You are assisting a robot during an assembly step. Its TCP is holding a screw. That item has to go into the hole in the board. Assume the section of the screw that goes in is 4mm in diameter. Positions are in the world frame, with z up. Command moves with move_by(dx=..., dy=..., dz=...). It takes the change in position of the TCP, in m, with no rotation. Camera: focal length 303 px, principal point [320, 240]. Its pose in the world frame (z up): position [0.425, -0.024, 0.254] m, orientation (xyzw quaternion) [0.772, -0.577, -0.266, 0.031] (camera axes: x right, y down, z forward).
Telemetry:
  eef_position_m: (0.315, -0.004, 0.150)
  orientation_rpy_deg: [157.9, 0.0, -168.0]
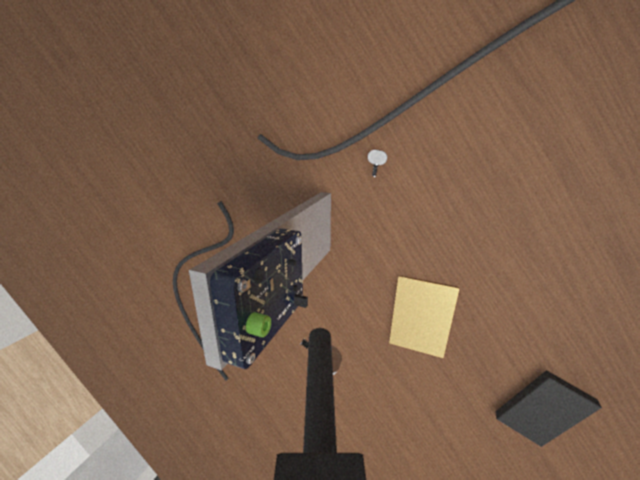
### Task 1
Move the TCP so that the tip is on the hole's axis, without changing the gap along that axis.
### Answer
move_by(dx=0.001, dy=0.000, dz=-0.001)

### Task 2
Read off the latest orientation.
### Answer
[157.9, 0.0, -168.0]
